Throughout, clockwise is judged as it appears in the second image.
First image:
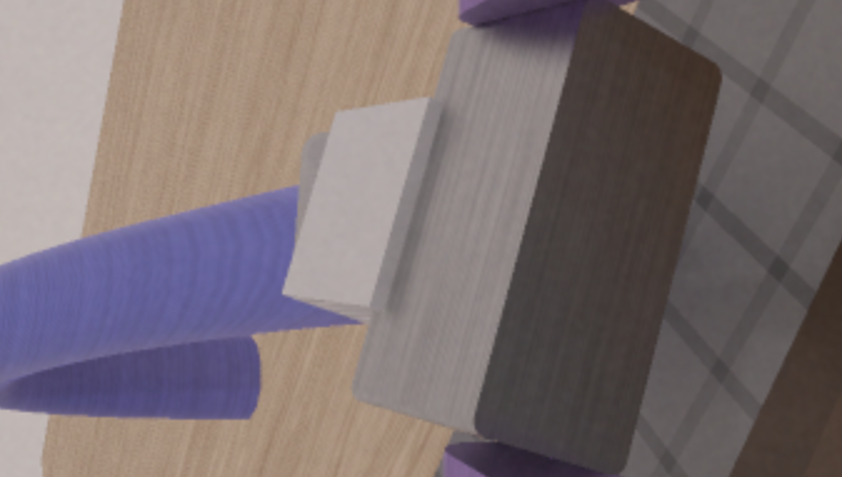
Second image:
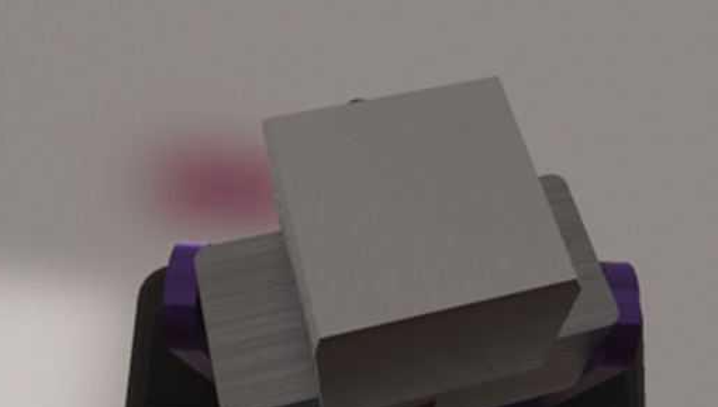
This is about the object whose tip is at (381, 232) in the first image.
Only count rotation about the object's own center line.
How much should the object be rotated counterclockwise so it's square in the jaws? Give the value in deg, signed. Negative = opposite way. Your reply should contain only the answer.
-17

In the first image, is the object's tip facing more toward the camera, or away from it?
Away

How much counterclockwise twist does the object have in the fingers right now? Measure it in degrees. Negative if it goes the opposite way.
17
